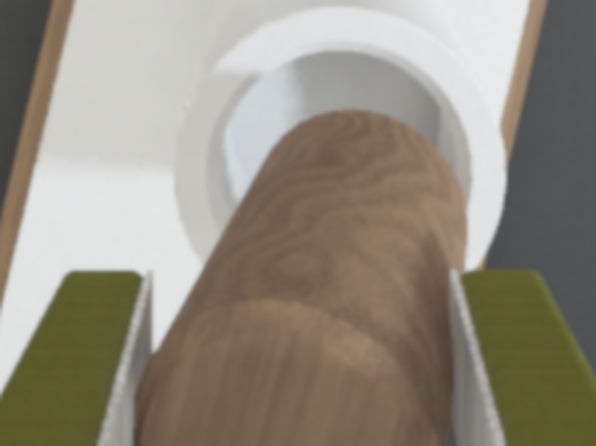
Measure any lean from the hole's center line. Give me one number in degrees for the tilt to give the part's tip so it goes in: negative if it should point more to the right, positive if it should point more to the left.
+11°

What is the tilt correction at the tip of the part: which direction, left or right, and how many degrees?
Left, 11°

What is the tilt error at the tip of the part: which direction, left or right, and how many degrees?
Right, 11°

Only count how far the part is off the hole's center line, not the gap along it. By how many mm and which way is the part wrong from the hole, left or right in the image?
2.4 mm right

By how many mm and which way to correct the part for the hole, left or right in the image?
2.4 mm left

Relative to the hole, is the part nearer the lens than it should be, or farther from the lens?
Farther

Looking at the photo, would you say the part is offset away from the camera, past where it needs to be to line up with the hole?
Yes

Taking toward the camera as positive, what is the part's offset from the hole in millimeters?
-1.1 mm
